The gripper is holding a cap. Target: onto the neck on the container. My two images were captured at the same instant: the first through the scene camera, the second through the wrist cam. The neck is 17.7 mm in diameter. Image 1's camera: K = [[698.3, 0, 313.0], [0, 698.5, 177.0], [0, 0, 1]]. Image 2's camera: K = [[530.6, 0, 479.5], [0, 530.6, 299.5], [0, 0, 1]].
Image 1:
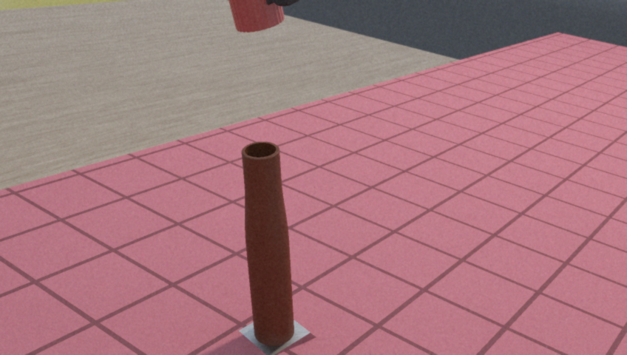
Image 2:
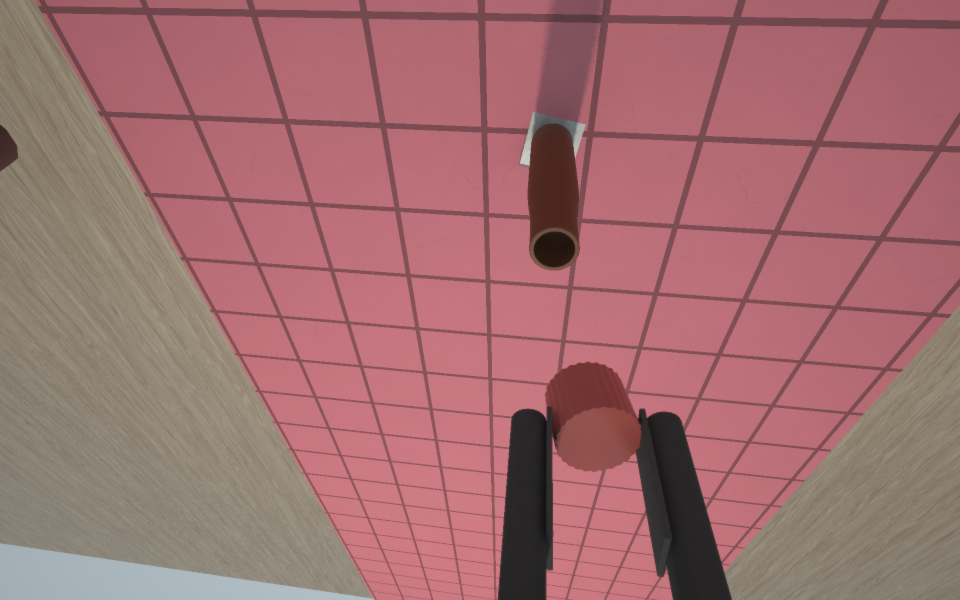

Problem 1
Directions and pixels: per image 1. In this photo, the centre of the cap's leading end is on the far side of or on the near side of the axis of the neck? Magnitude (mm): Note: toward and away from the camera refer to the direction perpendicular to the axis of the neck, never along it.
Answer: Far side, 17 mm

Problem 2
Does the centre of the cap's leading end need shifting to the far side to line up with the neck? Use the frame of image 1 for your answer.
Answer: No

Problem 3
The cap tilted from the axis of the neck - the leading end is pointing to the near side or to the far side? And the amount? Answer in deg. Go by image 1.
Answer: Near side, 1 deg

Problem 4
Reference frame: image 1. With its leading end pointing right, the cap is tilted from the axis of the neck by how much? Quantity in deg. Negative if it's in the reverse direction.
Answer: 10

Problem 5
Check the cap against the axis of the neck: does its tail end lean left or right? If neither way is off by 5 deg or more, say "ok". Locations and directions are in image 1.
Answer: Left
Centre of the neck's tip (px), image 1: (260, 149)
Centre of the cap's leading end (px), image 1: (260, 23)
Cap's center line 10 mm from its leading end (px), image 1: (254, 1)
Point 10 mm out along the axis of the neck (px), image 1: (259, 130)
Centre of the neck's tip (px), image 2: (554, 249)
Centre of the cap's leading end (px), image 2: (583, 393)
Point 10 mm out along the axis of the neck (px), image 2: (554, 264)
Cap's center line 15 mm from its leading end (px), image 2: (595, 430)
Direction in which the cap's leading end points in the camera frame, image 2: [-0.03, -0.49, 0.87]
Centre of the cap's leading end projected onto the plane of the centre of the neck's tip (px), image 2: (575, 287)
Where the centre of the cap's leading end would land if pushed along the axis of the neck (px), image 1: (267, 132)

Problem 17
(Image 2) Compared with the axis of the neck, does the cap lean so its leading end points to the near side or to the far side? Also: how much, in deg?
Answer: Far side, 4 deg

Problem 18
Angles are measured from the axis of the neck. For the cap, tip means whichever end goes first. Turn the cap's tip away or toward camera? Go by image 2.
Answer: toward

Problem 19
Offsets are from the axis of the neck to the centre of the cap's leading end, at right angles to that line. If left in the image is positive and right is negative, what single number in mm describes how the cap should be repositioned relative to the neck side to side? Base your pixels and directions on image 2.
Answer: +7 mm

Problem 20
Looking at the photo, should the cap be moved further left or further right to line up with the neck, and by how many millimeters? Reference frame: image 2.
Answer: Further left, 7 mm
